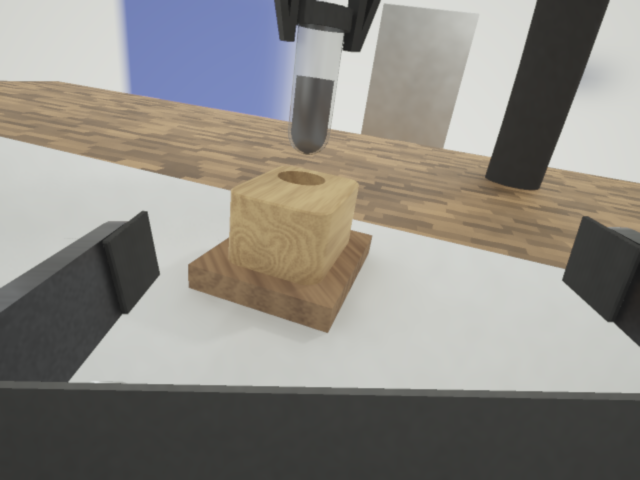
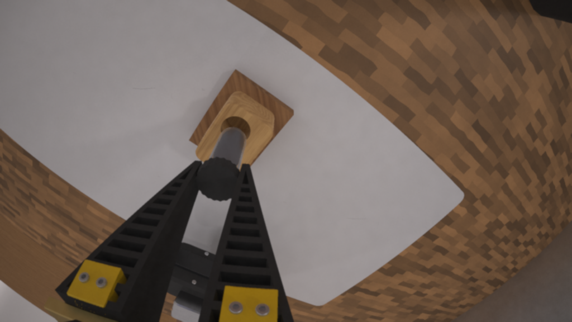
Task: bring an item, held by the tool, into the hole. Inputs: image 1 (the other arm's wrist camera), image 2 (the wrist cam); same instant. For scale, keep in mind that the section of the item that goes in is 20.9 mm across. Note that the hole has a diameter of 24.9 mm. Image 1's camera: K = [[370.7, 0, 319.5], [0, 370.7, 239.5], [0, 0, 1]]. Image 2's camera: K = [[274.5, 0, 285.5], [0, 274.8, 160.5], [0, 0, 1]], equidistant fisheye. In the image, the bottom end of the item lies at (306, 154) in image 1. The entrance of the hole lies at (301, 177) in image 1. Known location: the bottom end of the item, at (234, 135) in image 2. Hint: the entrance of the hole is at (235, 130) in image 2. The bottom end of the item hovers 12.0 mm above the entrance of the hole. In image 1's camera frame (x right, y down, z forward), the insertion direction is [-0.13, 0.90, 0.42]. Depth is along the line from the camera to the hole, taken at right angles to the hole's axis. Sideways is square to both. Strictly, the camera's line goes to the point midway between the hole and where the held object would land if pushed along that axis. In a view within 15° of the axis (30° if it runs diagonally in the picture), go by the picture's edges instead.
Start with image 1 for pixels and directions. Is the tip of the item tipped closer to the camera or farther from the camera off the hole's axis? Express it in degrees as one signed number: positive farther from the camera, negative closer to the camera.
-0.3

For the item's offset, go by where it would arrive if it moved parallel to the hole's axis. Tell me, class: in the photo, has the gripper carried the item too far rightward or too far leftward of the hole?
It has carried it too far rightward.

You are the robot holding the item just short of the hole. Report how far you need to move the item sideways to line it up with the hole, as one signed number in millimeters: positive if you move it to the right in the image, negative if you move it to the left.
-1.1 mm

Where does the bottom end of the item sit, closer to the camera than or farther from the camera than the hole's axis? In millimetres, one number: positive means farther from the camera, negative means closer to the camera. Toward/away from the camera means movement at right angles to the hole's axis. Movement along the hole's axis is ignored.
1.8

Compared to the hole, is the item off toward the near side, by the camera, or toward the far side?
Toward the far side, 1.8 mm.

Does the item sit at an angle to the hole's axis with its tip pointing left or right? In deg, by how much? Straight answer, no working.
0.0°
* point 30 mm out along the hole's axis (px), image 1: (308, 117)
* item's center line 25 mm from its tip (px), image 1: (312, 101)
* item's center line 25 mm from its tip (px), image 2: (228, 150)
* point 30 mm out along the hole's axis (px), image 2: (228, 147)
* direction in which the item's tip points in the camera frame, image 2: [0.00, -0.51, 0.86]
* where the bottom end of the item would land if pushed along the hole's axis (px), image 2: (237, 128)
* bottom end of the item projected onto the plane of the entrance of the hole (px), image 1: (303, 177)
